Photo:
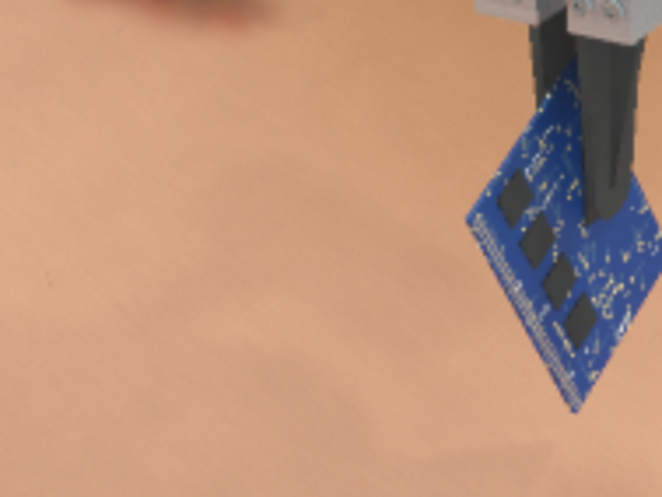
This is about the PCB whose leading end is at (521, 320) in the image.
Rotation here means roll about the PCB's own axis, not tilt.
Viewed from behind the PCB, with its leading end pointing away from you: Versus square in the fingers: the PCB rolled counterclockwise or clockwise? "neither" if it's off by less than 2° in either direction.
clockwise
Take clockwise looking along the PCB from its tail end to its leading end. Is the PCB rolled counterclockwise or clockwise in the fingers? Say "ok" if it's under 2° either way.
clockwise
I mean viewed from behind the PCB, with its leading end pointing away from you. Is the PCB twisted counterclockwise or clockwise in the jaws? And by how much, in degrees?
11.1° clockwise
